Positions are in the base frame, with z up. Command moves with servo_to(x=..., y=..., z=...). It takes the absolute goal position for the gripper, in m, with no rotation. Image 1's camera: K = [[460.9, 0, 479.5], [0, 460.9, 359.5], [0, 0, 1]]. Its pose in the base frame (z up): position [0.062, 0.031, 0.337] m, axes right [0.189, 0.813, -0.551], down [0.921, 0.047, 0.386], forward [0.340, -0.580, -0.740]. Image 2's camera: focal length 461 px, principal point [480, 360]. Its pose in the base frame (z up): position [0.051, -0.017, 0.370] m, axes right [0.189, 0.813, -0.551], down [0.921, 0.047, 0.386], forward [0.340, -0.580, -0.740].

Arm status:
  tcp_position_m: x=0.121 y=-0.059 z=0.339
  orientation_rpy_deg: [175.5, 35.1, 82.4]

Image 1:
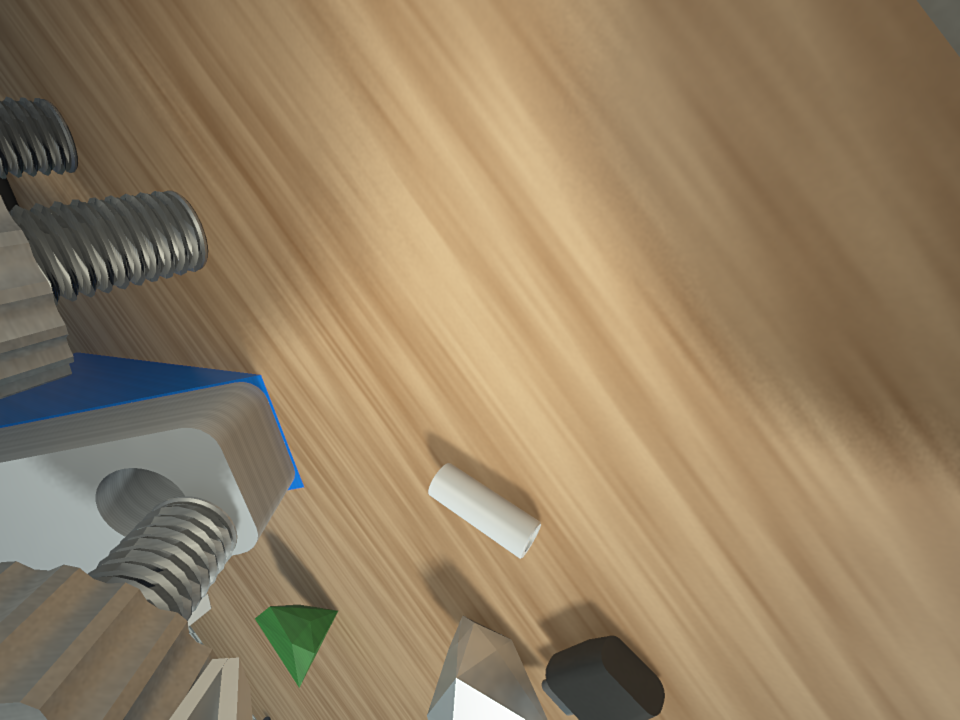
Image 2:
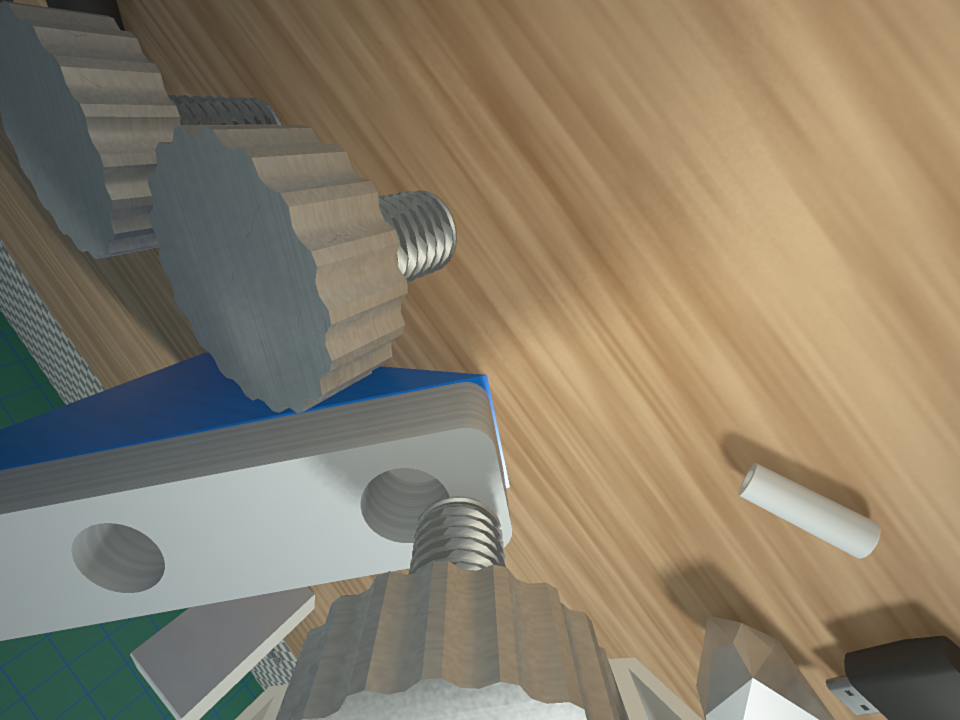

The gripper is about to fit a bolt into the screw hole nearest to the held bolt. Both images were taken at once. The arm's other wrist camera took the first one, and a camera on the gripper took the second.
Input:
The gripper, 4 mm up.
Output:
servo_to(x=0.121, y=-0.059, z=0.343)
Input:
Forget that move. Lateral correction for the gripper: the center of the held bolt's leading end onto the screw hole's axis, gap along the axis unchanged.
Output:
servo_to(x=0.114, y=-0.068, z=0.345)
